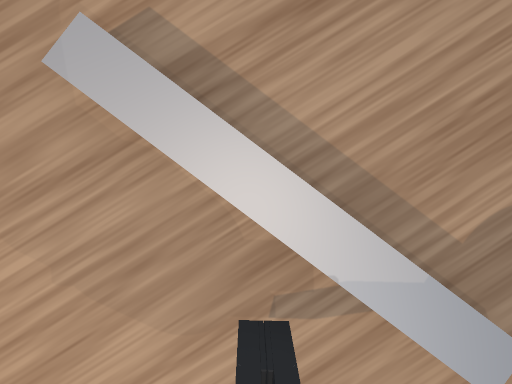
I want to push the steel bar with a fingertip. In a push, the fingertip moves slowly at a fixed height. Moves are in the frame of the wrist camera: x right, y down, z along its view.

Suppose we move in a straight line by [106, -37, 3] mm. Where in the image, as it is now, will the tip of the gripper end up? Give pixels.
[476, 252]

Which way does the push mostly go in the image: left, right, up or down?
right

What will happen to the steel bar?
It slides, and turns counterclockwise by about 20° (seen from above).
